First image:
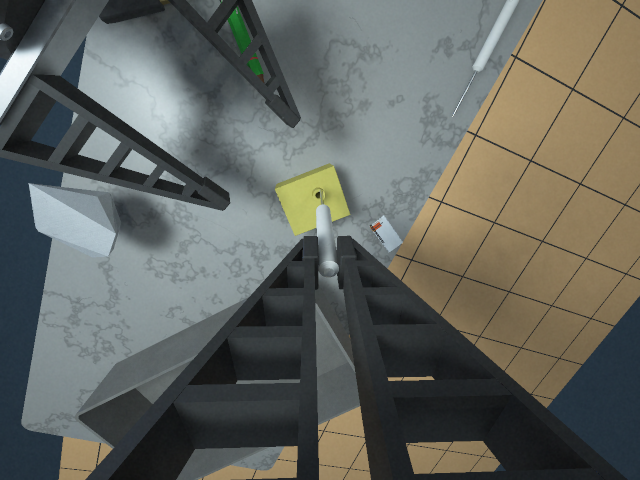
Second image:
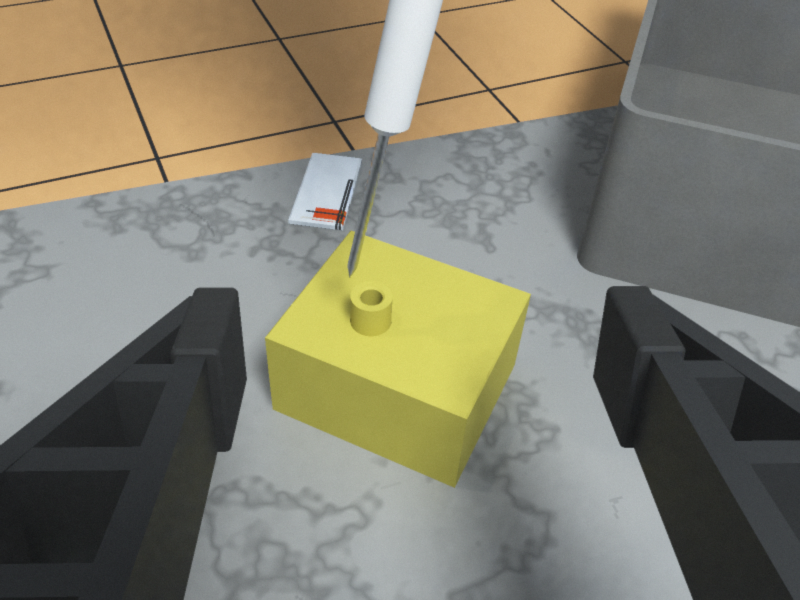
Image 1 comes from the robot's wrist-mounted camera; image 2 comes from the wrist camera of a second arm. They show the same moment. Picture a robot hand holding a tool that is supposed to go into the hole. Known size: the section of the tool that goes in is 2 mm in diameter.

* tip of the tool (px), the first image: [321, 189]
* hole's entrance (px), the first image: [319, 195]
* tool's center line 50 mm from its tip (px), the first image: [324, 222]
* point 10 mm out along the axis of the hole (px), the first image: [320, 198]
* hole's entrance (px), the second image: [371, 295]
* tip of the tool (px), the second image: [349, 277]
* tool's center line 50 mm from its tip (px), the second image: [405, 44]
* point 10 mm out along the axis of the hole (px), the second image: [372, 261]
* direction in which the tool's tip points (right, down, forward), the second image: [-0.22, 0.73, 0.65]
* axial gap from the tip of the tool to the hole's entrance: 0.009 m
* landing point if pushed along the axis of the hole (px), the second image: [349, 307]
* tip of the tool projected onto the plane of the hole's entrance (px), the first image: [319, 187]
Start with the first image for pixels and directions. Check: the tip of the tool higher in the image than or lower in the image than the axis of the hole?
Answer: higher
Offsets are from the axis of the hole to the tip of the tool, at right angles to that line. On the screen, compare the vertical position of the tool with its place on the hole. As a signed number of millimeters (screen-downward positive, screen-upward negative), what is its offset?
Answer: -6 mm
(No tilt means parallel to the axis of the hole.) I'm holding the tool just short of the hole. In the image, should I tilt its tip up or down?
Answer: Down
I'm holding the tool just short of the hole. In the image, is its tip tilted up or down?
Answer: Up
